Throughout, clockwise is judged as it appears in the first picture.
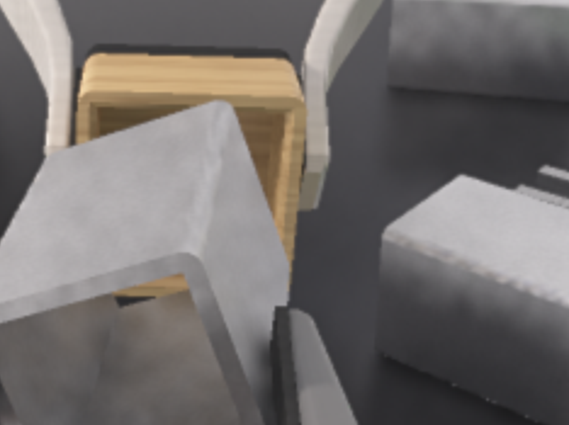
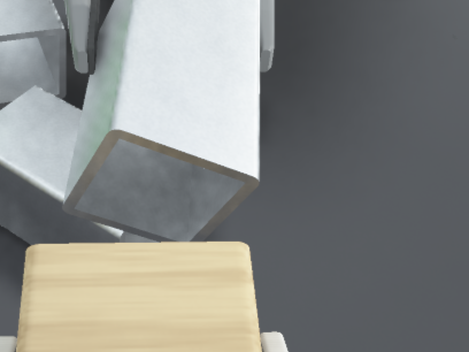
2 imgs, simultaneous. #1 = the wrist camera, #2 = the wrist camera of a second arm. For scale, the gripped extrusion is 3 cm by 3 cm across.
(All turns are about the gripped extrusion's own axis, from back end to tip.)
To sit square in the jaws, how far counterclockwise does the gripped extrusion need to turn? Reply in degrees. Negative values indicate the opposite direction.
-23
